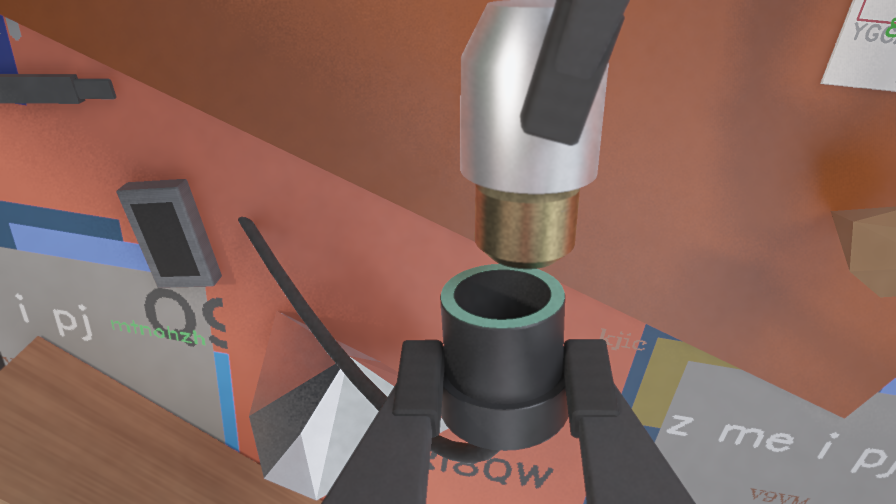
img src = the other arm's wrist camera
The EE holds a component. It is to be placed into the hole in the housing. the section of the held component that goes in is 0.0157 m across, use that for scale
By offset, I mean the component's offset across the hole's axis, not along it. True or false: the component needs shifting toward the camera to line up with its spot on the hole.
False

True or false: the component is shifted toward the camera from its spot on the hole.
True

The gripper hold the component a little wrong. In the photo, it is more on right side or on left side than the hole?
Right side

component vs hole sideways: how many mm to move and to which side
4 mm, left

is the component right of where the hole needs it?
yes

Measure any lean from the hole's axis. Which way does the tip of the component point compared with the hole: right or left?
Left

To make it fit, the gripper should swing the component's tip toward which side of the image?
Right

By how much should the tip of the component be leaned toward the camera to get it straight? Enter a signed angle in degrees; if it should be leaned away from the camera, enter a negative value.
-1.7°

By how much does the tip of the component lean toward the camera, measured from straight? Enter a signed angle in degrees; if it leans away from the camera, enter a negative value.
1.7°
